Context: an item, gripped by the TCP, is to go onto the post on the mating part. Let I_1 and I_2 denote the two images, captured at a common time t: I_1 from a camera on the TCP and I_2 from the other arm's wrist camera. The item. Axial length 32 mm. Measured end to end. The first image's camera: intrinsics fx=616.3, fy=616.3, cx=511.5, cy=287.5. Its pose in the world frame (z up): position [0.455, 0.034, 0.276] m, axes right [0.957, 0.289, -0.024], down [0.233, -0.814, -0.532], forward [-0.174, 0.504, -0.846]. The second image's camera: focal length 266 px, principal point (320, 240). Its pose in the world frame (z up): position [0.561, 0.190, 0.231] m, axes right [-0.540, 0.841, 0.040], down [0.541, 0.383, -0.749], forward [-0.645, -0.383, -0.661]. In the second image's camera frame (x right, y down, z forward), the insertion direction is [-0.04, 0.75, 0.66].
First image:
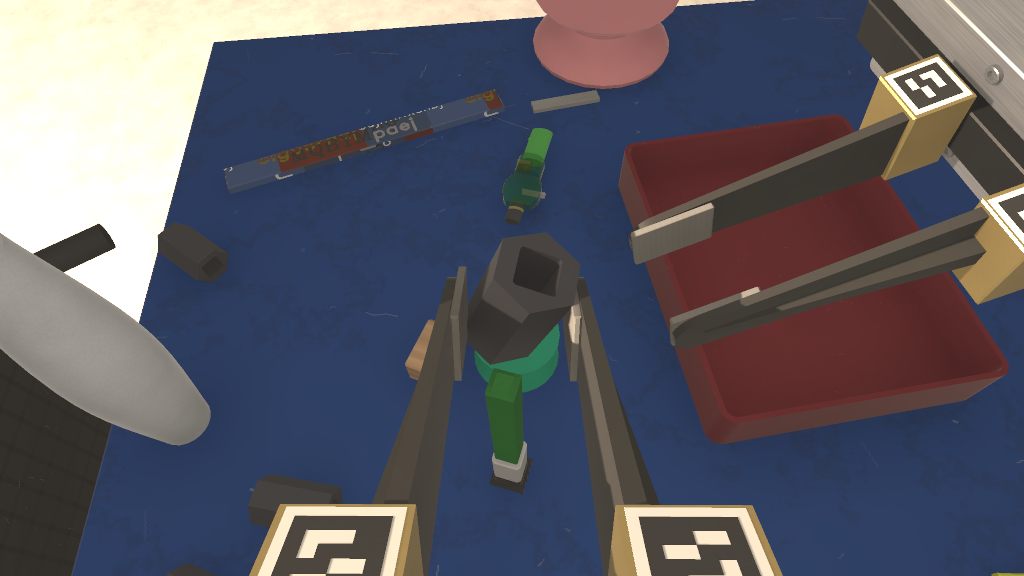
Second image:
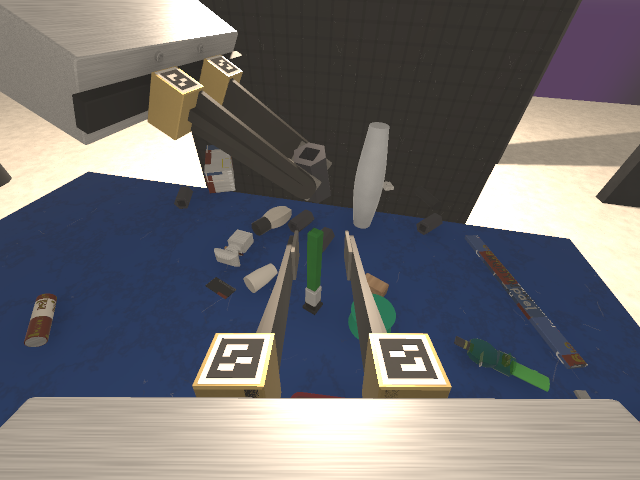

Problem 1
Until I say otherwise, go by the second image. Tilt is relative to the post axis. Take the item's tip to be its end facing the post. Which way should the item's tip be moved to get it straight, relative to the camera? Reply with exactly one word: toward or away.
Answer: toward

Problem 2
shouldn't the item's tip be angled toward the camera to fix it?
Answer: yes

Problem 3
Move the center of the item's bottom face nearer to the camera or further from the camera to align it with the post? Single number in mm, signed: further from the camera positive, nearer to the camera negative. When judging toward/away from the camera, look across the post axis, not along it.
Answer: 0

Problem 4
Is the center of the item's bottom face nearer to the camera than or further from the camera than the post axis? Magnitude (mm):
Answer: 0 mm

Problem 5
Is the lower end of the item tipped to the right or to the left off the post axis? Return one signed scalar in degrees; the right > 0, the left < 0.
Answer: 9.3

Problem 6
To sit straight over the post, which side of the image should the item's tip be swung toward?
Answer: Left

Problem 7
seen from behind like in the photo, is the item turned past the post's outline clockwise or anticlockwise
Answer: anticlockwise

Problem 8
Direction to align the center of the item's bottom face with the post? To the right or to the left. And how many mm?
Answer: 0 mm
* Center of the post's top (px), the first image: (503, 382)
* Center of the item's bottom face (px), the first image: (498, 328)
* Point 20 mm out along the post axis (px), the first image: (500, 353)
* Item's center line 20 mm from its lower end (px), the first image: (521, 295)
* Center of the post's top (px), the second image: (315, 230)
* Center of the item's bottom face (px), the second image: (317, 192)
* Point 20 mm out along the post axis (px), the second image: (316, 209)
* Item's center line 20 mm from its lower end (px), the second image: (312, 170)
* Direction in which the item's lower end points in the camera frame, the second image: [0.13, 0.54, 0.84]
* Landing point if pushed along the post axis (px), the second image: (315, 230)
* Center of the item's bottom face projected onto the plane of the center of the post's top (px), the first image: (503, 382)

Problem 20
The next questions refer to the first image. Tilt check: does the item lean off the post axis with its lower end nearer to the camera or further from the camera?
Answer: Further

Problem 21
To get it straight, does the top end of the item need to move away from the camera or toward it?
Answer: Away

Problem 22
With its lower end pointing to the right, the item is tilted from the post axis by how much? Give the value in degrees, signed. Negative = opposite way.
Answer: -17.3

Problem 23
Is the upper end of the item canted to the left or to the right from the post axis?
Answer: Right
